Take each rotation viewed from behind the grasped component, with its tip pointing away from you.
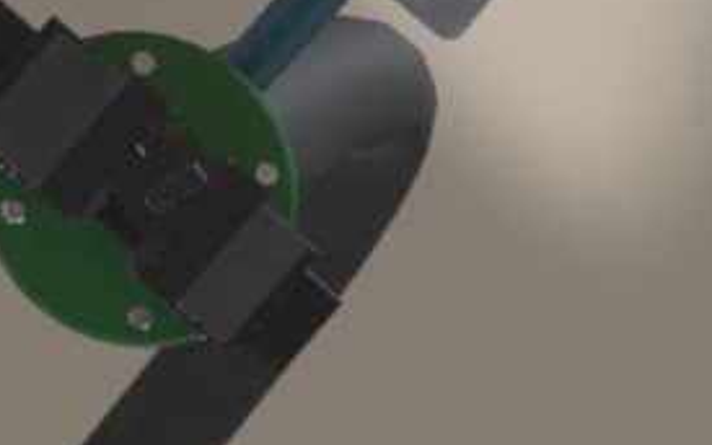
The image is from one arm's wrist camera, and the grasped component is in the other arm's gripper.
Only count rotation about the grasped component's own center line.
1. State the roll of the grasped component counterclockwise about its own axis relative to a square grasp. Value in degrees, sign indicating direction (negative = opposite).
15.6
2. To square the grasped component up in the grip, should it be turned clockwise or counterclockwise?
Clockwise
